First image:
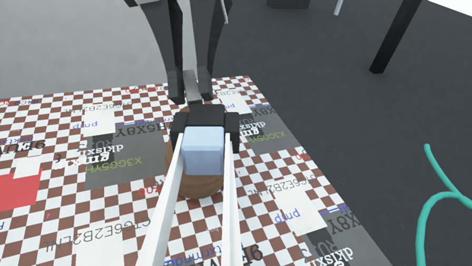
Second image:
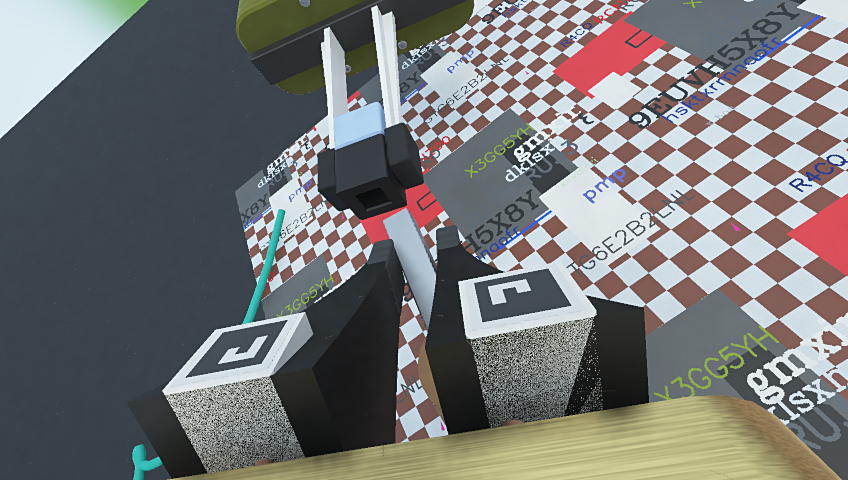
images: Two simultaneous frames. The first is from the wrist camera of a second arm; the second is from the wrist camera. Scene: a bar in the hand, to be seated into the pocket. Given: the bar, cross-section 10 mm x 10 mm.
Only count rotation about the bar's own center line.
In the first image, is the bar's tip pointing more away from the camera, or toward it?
Toward

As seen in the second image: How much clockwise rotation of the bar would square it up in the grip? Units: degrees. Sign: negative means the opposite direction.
8.6

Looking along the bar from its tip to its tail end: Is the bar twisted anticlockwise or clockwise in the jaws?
Clockwise

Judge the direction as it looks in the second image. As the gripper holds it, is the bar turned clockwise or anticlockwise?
Anticlockwise
